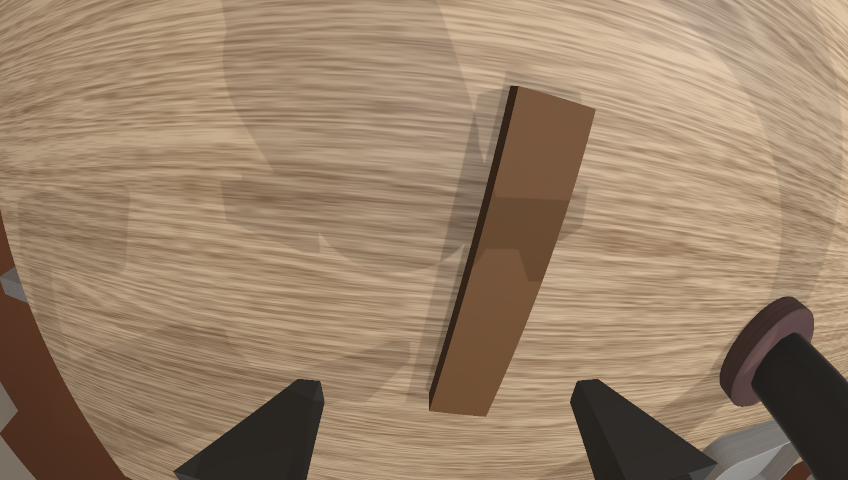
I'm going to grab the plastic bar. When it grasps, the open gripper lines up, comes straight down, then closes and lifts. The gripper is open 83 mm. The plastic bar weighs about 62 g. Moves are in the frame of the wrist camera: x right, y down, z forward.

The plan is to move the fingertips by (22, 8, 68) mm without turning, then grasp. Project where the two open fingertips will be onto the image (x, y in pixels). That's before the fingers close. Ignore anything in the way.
(401, 355) and (562, 352)

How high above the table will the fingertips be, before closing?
6 mm

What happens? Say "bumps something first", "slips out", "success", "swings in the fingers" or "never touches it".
success

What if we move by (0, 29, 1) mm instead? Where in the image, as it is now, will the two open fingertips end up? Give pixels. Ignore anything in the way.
(329, 464) and (563, 462)

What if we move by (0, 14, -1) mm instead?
(324, 429) and (570, 427)

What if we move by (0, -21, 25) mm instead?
(336, 313) and (553, 316)

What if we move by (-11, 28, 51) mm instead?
(330, 403) and (507, 406)
